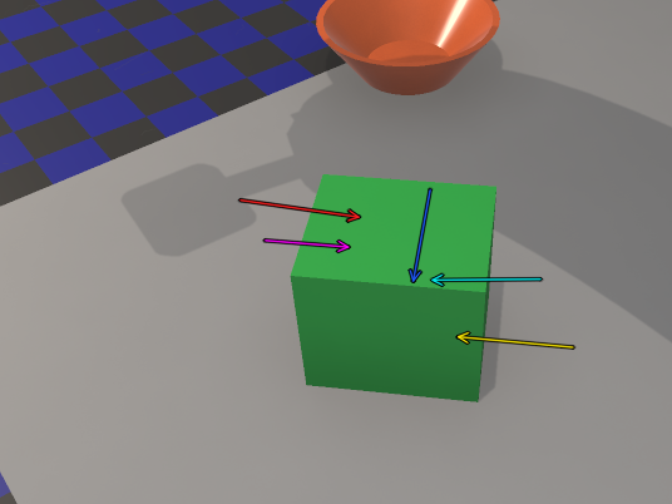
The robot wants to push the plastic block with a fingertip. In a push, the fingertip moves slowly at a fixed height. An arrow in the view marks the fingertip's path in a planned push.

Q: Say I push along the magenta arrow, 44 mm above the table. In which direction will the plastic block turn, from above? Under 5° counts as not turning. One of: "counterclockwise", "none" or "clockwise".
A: none
